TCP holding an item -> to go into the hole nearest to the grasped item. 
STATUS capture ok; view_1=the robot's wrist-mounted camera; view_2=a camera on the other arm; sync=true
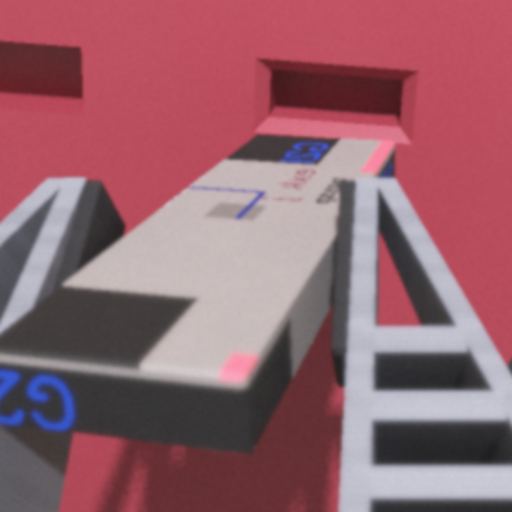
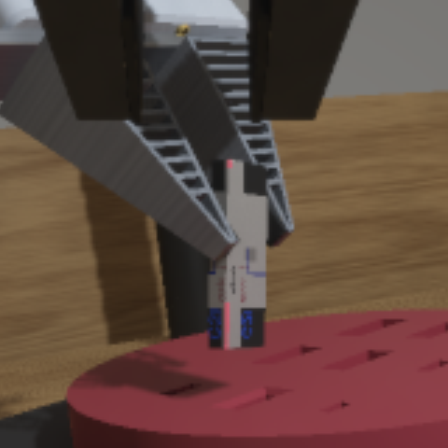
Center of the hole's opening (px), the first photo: (334, 101)
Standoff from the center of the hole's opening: 15 mm
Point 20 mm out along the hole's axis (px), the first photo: (323, 141)
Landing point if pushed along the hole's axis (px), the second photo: (242, 397)
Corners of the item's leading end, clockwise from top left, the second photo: (207, 348), (248, 346), (264, 347), (224, 349)
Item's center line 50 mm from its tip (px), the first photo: (147, 363)
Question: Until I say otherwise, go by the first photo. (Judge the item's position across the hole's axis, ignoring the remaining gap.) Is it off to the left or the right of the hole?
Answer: right
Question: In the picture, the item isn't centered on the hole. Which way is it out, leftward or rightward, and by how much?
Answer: Rightward, 1 mm
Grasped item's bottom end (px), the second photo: (236, 347)
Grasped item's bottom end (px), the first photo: (326, 158)
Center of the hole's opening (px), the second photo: (252, 398)
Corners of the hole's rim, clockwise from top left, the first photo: (268, 71), (404, 82), (399, 130), (266, 120)
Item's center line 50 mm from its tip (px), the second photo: (239, 179)
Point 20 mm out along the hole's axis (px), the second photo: (245, 331)
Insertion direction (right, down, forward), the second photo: [0.11, 0.97, 0.19]
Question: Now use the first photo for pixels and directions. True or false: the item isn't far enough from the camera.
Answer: False
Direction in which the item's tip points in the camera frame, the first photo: [0.18, -0.27, 0.95]
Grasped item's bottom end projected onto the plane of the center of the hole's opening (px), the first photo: (335, 127)
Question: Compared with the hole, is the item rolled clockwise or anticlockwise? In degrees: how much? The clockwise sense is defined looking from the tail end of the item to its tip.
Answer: Anticlockwise, 5 deg
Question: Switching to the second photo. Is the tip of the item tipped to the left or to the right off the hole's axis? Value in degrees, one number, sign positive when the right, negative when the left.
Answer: -7
